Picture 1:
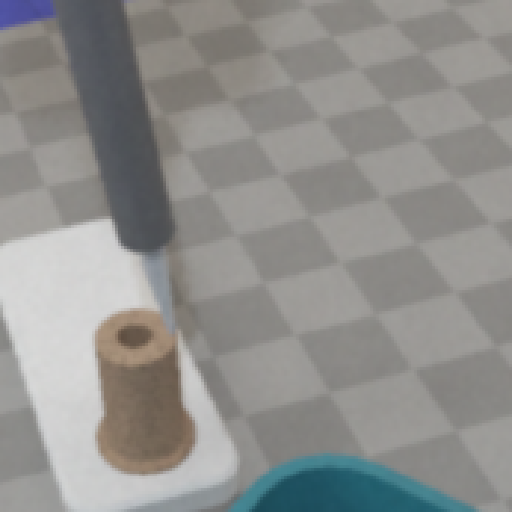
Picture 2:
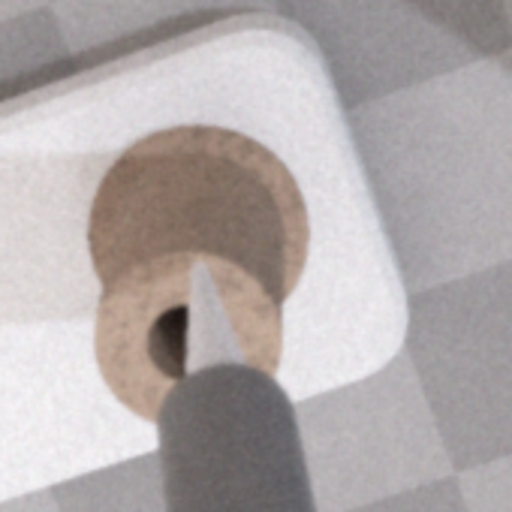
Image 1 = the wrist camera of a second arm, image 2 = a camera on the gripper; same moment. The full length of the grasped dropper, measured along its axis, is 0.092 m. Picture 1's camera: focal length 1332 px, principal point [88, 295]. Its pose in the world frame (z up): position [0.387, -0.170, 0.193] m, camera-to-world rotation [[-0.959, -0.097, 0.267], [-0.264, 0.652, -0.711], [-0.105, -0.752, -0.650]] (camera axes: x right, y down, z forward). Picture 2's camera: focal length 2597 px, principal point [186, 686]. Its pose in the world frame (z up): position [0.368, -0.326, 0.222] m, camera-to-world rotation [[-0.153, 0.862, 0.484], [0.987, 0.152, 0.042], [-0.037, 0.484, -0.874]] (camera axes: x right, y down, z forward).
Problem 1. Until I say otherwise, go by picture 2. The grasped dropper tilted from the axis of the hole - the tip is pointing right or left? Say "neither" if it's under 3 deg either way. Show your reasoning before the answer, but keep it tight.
Tip at [199, 269]
30 mm back along its center line: [235, 481]
If it were straight, that would be at [182, 440]
The difference has a component of 56.5 px right
At about 16.51 px/mm, that's 56.5 / 16.51 = 3.4 mm
Its tail end leans asin(3.4 / 30) = 7° that way, so its tip points left
Answer: left
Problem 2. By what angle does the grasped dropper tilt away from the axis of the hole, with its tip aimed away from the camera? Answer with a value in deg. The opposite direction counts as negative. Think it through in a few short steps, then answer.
Tip at [199, 269]
30 mm back along its center line: [235, 481]
If it were straight, that would be at [182, 440]
The difference has a component of 38.1 px away from the camera
At about 15.13 px/mm, that's 38.1 / 15.13 = 2.5 mm
Its tail end leans asin(2.5 / 30) = 5° that way, so its tip points toward the camera
Answer: -5
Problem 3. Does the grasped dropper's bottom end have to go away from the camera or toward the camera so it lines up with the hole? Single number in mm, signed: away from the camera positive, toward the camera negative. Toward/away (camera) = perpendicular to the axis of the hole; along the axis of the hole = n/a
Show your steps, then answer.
Picture 2: tip at [199, 269], hole at [188, 343]
Picture 1: tip at [171, 332], hole at [134, 335]
Let g be the gap along the axis, d the offset away from picture 2's camera, and s the offset to the right in picture 2
s ≈ 0.3 mm
In picture 2 it looks -5.2 mm out along the axis: 0.37 g + 0.93 d = -5.2
In picture 1 it looks -0.2 mm out along the axis: 0.74 g + 0.17 d - 0.65 s = -0.2
Solving: g = 1.4 mm, d = -6.2 mm
Answer: 6.2
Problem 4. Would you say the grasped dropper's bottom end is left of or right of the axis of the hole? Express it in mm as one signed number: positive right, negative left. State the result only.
0.3
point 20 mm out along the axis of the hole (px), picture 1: [124, 240]
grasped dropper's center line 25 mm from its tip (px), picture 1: [143, 222]
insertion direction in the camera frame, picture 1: [0.10, 0.75, 0.65]
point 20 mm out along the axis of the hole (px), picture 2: [176, 456]
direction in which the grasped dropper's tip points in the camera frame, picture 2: [-0.07, -0.56, 0.82]
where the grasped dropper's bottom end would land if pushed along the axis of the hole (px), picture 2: [200, 262]
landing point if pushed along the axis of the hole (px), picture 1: [172, 339]
